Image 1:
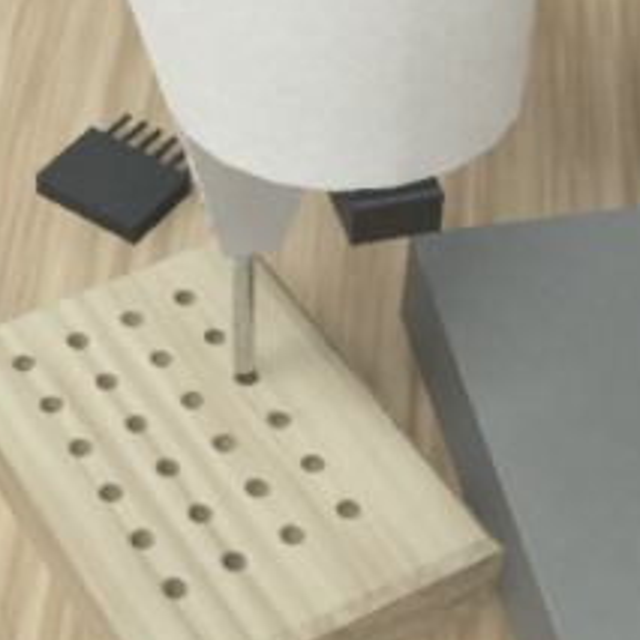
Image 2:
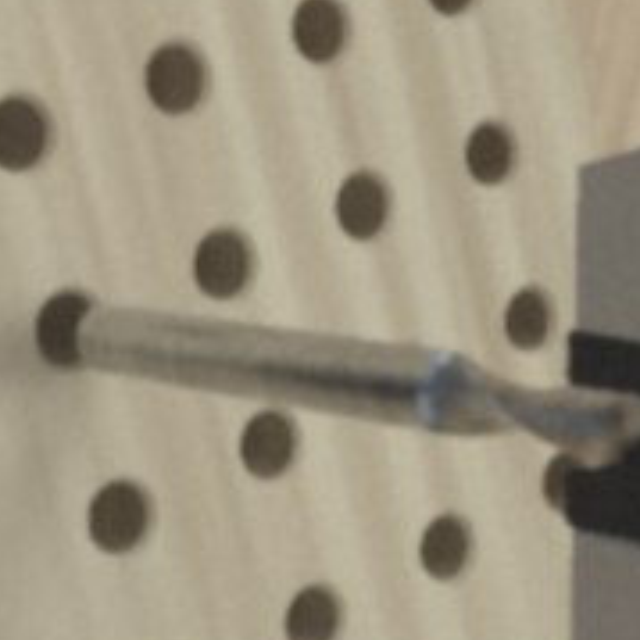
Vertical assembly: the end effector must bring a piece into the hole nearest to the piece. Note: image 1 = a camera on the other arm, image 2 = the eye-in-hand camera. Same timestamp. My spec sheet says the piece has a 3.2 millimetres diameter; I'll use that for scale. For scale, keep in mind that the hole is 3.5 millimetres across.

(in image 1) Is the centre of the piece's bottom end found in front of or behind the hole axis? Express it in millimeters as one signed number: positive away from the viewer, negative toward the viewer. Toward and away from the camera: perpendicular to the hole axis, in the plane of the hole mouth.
0.2
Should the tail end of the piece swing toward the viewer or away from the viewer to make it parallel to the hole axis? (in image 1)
Toward
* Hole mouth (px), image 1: [246, 375]
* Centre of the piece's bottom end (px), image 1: [243, 367]
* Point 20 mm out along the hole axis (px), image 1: [250, 285]
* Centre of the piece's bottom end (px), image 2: [101, 337]
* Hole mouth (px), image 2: [71, 329]
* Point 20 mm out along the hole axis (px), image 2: [350, 351]
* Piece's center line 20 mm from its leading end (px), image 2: [396, 384]
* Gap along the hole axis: 1.8 mm
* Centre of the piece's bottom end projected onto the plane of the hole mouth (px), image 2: [80, 335]
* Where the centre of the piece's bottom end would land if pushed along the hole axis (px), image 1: [243, 375]
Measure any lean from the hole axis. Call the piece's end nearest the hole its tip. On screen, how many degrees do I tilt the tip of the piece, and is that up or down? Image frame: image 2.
2°, down
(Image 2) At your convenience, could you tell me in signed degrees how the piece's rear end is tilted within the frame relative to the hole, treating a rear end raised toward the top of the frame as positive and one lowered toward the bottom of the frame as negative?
-2°
